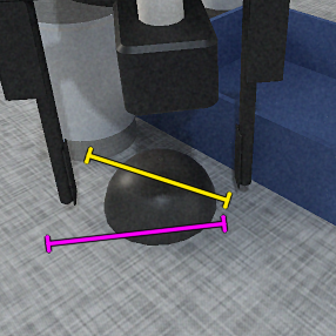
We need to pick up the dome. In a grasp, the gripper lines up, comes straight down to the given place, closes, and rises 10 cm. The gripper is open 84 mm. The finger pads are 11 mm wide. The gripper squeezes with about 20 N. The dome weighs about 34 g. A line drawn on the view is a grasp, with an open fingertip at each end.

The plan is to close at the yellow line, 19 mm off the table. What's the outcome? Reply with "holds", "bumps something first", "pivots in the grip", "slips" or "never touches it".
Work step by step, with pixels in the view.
Open fingertips: (88, 155) and (227, 200)
Way in: clear.
The fingers overlap it by 11 mm from their tips.
They meet a corner or a slope.
That's too steep for friction to hold.
Answer: slips
